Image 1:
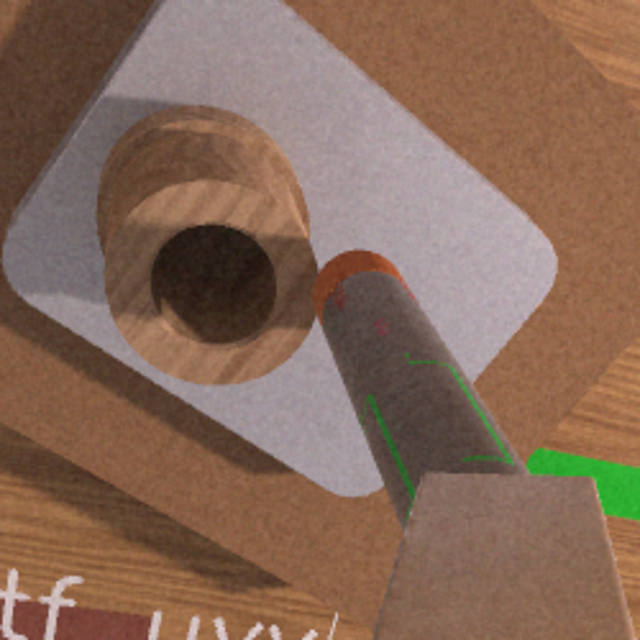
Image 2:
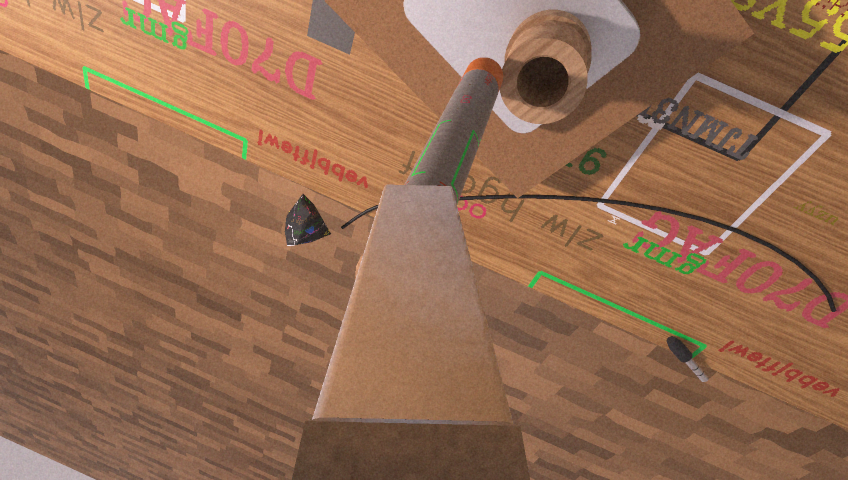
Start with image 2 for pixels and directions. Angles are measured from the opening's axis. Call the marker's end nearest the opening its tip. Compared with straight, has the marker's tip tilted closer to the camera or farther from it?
Closer to the camera.

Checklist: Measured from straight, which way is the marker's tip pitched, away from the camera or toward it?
The tip is pitched 3.8° toward the camera.

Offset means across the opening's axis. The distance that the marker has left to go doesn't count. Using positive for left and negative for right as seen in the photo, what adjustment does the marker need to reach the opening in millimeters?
-24.1 mm

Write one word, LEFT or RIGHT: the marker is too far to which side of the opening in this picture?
LEFT

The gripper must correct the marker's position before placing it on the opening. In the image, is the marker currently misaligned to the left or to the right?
To the left
